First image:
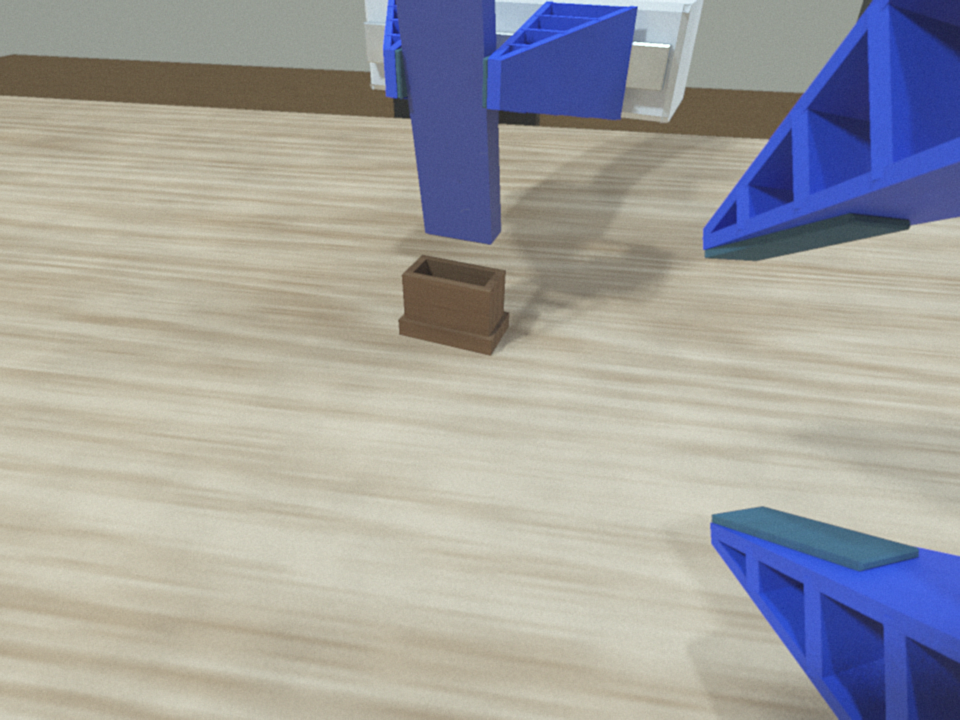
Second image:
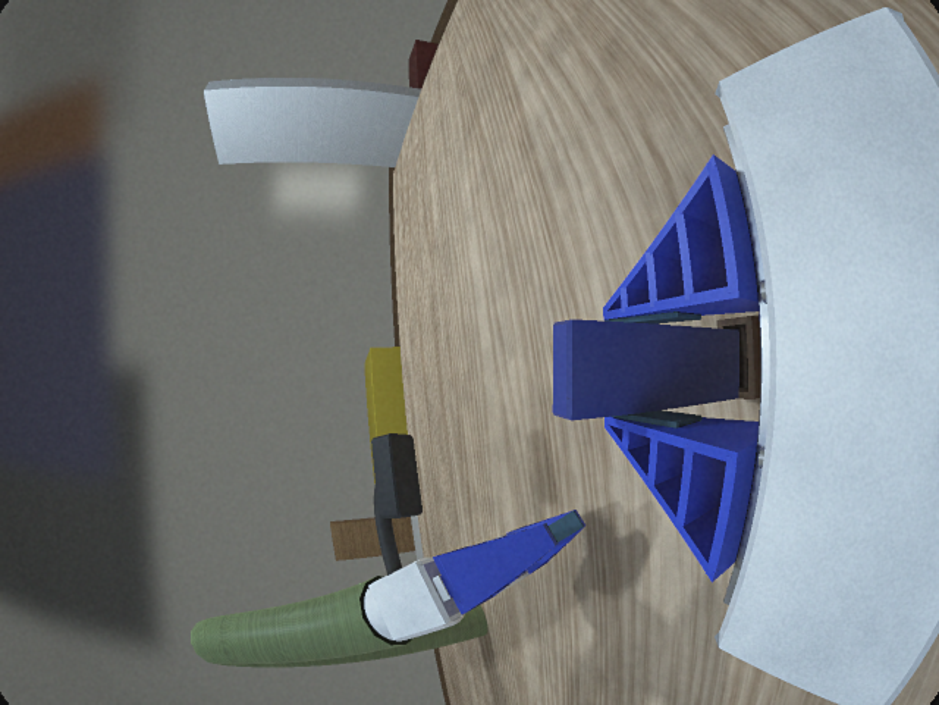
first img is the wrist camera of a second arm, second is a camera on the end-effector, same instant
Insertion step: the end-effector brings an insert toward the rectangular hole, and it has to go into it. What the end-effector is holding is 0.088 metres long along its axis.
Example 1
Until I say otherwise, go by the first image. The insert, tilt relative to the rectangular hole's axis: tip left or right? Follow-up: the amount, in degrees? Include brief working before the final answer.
Tip at (463, 234)
50 mm back along its center line: (453, 102)
If it were straight, that would be at (463, 97)
The difference has a component of 10.5 px left
At about 2.96 px/mm, that's 10.5 / 2.96 = 3.5 mm
Its back end leans asin(3.5 / 50) = 4° that way, so its tip points right
=> right, 4 degrees

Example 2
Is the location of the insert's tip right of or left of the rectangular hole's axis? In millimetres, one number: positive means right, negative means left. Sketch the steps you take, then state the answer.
Tip at (463, 234), rectangular hole at (454, 272)
Gap along the axis ≈ 14.7 mm
Pushed straight in, it lands at (463, 268)
Its miss has a component of 8.9 px right
Scale that way ≈ 2.47 px/mm
Offset = 8.9 / 2.47 = 3.6 mm
=> 3.6

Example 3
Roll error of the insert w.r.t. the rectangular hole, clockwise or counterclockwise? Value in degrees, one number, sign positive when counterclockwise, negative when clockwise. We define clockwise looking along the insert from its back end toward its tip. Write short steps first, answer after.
Across its tip, its midline runs from (433, 229) to (493, 240)
Matched to the rectangular hole, that would run from (433, 230) to (494, 239)
So it's rolled about 2° clockwise
=> -2

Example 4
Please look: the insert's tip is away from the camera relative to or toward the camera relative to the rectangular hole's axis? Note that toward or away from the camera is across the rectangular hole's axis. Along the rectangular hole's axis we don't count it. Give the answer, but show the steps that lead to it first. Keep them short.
The first image: tip at (463, 234), rectangular hole at (454, 272)
The second image: tip at (731, 364), rectangular hole at (736, 358)
Let g be the gap along the axis, d the offset away from the first image's camera, and s the offset to the right in the first image
s ≈ 3.6 mm
In the first image it looks 14.5 mm out along the axis: 0.89 g + 0.46 d = 14.5
In the second image it looks 2.4 mm out along the axis: 0.43 g - 0.85 d - 0.32 s = 2.4
Solving: g = 14.6 mm, d = 3.2 mm
=> away

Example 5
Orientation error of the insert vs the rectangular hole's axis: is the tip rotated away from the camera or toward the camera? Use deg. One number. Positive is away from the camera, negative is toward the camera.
6

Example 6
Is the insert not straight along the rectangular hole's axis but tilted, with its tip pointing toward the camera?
no
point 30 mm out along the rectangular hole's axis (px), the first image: (453, 199)
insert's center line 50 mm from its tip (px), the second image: (653, 367)
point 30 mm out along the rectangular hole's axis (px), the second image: (706, 360)
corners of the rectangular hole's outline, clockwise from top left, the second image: (722, 326), (745, 323), (748, 391), (725, 391)
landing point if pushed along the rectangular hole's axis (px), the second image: (744, 362)

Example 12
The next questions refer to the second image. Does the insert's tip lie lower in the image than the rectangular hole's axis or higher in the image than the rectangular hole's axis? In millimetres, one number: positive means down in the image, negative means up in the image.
2.3

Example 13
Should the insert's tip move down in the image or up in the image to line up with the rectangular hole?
up
